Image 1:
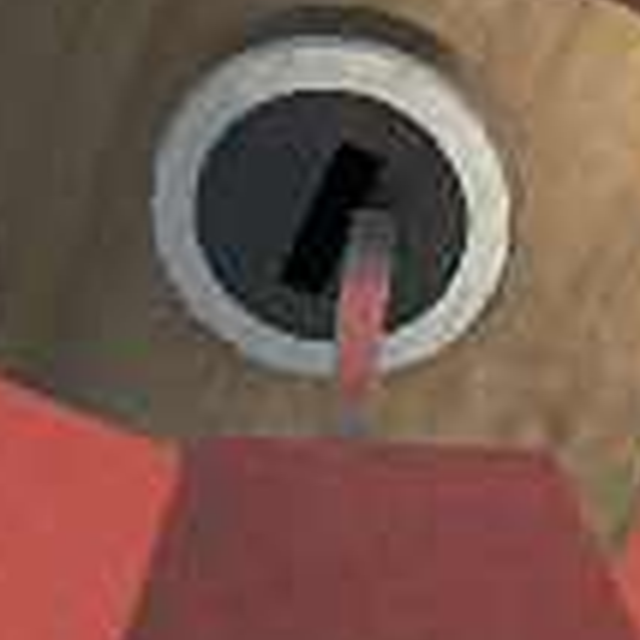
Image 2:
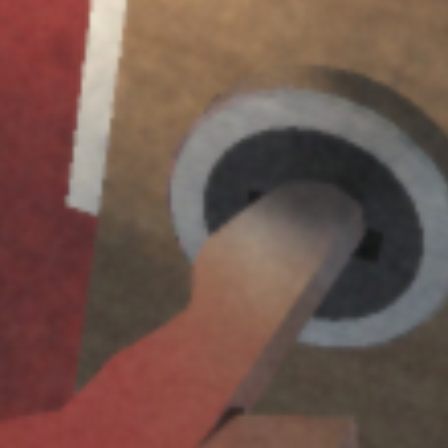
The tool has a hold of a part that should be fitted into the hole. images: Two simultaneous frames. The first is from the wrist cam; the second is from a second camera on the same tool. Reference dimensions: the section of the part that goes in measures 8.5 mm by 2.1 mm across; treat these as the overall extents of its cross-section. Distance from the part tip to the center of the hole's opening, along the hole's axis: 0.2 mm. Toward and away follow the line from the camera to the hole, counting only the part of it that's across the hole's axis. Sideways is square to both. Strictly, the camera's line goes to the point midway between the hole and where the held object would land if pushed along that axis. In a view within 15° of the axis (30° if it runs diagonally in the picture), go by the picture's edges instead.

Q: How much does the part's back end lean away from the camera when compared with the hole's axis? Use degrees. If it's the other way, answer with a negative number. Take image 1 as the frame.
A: 1

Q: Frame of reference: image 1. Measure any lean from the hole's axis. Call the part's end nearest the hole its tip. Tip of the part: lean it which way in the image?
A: Right

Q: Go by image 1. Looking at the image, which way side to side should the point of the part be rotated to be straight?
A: Right

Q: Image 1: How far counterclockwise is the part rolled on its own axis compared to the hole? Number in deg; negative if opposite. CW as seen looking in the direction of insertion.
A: 18

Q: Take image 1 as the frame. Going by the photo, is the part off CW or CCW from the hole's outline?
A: It's off 18° CCW.

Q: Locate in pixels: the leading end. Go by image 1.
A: (373, 232)

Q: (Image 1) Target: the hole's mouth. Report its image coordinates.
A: (329, 221)

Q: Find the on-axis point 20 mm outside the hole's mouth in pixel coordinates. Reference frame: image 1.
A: (275, 431)

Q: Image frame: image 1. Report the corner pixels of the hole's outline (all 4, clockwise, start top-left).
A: (340, 138), (386, 159), (319, 299), (276, 280)

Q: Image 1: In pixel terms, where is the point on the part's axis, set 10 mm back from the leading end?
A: (359, 336)

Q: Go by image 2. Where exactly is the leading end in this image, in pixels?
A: (311, 196)

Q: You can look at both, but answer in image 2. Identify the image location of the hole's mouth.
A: (314, 226)

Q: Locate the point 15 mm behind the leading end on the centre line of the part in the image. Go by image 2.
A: (232, 304)

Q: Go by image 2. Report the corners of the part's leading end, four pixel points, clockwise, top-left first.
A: (289, 181), (328, 182), (332, 212), (293, 210)

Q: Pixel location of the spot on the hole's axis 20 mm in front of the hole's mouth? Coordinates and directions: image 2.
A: (201, 390)

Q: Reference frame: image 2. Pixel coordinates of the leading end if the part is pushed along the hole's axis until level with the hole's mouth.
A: (312, 195)

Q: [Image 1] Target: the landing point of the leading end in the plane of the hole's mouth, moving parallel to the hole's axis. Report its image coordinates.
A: (374, 230)
